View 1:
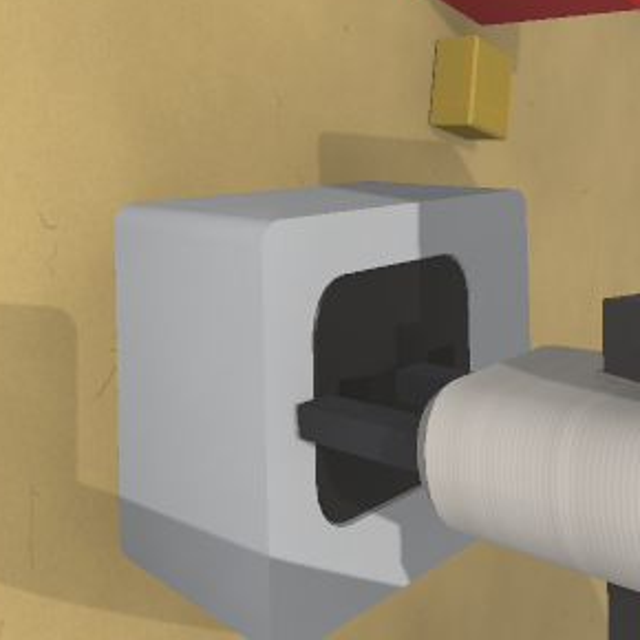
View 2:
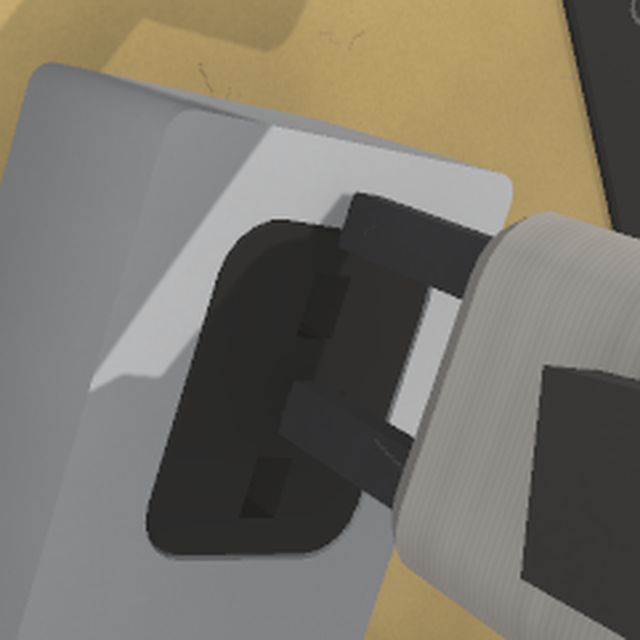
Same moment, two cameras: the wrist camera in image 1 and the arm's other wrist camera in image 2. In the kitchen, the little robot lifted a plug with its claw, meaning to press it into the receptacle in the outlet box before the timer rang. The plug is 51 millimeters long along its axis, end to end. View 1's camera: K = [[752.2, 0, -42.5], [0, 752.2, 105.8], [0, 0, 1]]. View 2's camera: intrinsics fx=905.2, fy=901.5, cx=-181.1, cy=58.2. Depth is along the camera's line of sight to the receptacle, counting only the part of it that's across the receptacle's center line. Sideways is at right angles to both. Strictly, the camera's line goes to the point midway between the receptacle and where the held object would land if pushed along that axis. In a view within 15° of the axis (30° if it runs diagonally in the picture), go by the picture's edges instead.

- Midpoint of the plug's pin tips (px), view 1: (361,396)
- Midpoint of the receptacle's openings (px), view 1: (401,380)
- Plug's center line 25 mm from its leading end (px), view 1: (598,449)
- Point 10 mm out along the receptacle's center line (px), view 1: (481,402)
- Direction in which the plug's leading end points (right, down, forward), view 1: [-0.53, 0.11, 0.84]
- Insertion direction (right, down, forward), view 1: [-0.53, 0.03, 0.85]
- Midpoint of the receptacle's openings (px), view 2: (294,398)
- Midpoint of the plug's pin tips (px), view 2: (324,313)
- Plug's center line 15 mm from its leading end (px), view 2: (464,384)
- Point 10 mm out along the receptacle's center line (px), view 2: (373,450)
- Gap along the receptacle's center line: 0.03 cm
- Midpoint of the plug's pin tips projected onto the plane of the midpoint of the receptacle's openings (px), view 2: (321,311)
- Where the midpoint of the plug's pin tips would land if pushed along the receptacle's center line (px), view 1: (358,396)

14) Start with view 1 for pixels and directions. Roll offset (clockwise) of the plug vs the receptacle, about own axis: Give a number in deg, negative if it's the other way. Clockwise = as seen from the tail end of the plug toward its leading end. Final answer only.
0

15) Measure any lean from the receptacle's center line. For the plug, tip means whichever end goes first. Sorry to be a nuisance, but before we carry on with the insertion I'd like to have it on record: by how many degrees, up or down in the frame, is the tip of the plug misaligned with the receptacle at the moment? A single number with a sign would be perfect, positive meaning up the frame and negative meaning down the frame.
-5°

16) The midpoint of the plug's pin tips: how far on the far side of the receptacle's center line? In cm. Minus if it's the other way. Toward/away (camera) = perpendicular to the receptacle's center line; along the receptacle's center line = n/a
-0.98

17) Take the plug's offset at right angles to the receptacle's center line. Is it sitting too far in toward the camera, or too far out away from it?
Too far in toward the camera
